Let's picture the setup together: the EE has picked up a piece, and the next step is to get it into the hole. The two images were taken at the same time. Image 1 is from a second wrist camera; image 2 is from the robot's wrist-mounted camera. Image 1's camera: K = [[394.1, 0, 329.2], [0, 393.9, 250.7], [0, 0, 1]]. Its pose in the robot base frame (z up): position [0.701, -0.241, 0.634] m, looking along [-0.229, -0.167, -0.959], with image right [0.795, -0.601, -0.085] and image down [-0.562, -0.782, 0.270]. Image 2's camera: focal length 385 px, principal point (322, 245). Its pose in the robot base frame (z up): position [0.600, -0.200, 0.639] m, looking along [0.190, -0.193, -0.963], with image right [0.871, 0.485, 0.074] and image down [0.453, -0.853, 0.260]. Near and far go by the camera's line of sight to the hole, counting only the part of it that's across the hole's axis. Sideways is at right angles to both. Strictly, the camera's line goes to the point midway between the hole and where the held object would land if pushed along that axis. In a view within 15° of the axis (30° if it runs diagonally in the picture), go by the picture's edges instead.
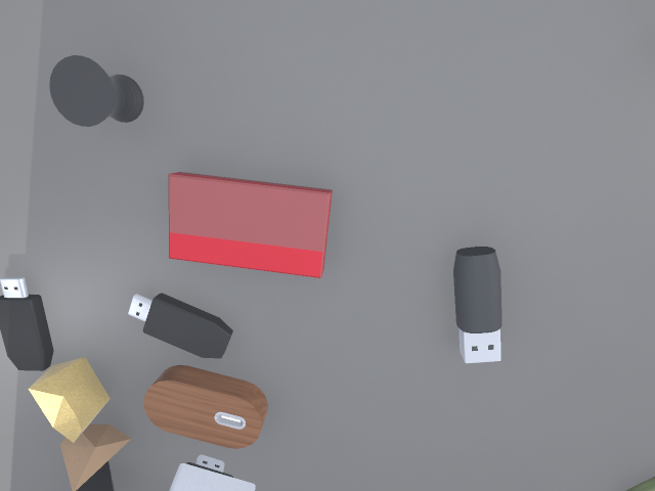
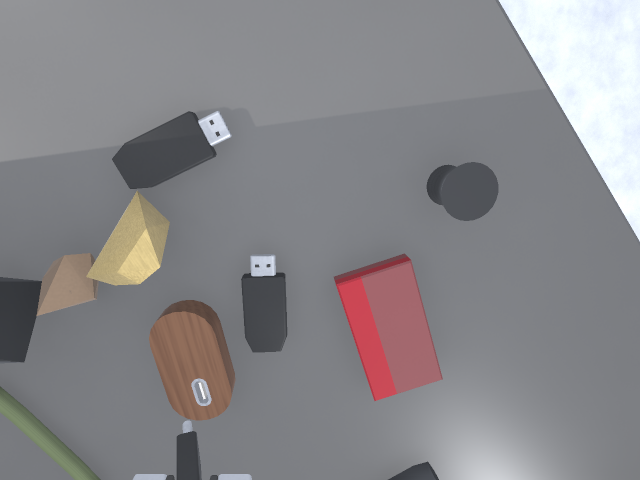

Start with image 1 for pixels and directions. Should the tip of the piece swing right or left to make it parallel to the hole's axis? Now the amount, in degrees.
right, 7°
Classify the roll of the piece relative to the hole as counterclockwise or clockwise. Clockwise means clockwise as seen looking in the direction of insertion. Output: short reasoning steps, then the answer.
Across its tip, its midline runs from (197, 457) to (224, 465)
Matched to the hole, that would run from (197, 459) to (225, 462)
So it's rolled about 11° clockwise
Answer: clockwise
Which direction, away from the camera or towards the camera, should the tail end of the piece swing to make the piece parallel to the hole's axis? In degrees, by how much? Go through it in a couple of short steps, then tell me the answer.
Tip at (211, 461)
10 mm back along its center line: (205, 483)
If it were straight, that would be at (197, 489)
The difference has a component of 7.4 px towards the camera
At about 2.83 px/mm, that's 7.4 / 2.83 = 2.6 mm
Its tail end leans asin(2.6 / 10) = 15° that way, so its tip points away from the camera
Answer: away, 15°
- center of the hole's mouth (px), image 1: (230, 420)
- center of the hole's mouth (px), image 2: (201, 392)
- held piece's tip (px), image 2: (188, 430)
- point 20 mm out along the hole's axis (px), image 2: (185, 435)
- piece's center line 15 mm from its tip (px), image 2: (189, 475)
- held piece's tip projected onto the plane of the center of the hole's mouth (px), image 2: (201, 392)
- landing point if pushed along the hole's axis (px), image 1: (230, 420)
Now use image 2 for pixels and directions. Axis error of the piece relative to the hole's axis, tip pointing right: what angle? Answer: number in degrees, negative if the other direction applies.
-17
